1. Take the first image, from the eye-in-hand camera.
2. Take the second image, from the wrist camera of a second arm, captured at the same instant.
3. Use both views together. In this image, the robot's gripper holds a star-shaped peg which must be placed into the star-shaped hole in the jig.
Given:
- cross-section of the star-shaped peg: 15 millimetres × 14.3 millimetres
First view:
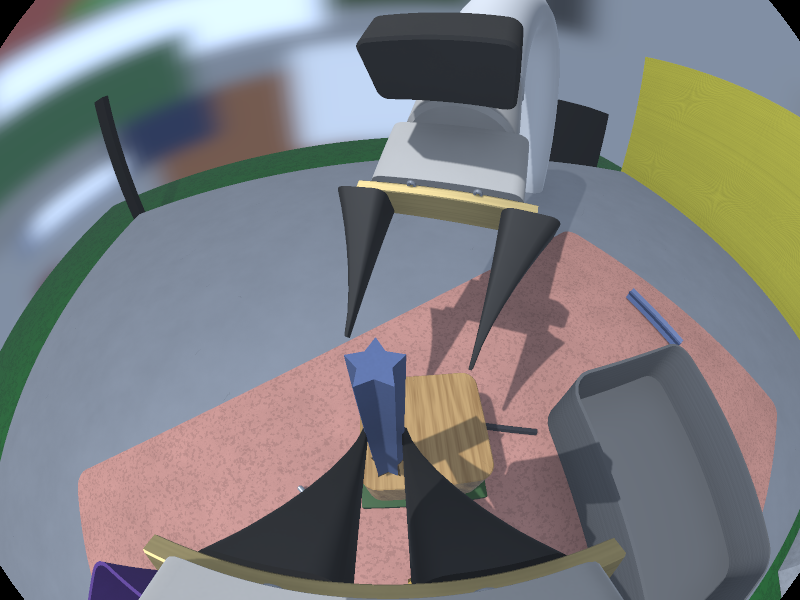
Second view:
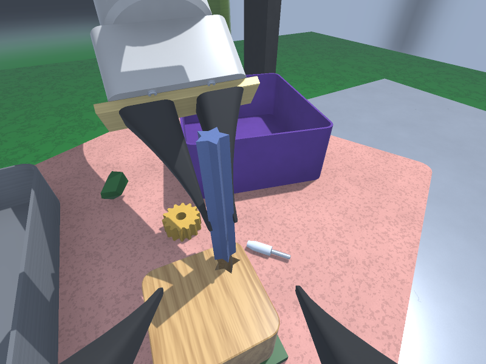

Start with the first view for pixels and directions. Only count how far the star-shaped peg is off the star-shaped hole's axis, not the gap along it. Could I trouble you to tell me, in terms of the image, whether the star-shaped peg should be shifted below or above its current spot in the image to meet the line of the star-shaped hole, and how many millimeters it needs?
Above, 2.5 mm
